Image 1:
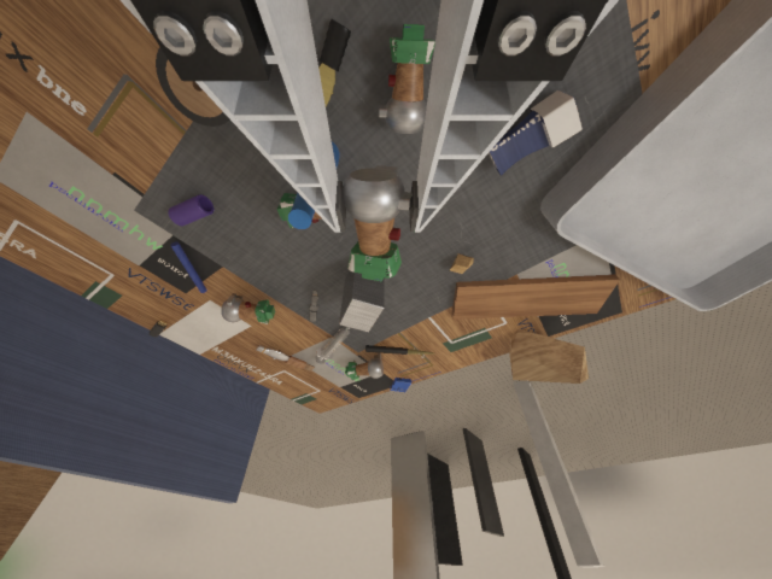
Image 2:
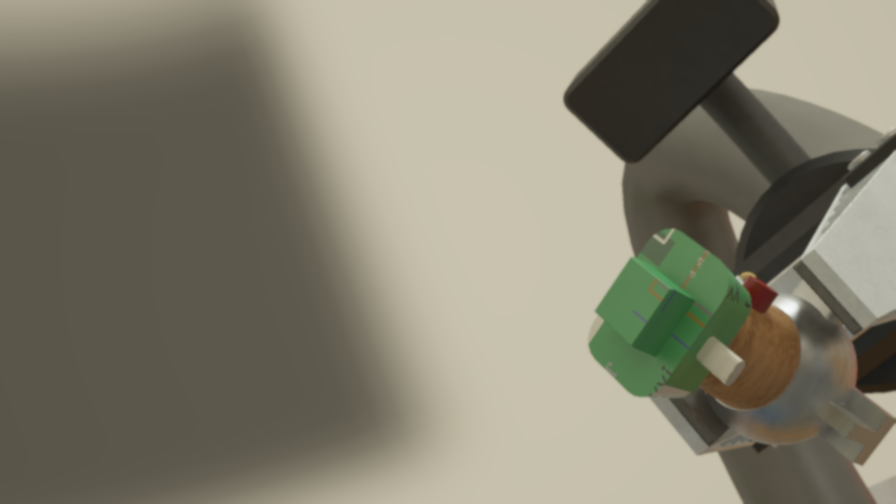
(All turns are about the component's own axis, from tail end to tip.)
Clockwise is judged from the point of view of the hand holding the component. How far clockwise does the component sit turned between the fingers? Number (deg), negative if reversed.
+18

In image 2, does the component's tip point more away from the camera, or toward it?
Toward

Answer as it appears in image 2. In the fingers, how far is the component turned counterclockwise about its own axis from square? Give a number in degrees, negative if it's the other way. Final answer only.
+18

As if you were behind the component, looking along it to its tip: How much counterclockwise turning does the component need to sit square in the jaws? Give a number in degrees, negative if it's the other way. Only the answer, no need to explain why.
+18

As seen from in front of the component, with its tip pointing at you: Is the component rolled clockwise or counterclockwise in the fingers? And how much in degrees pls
Counterclockwise, 18°
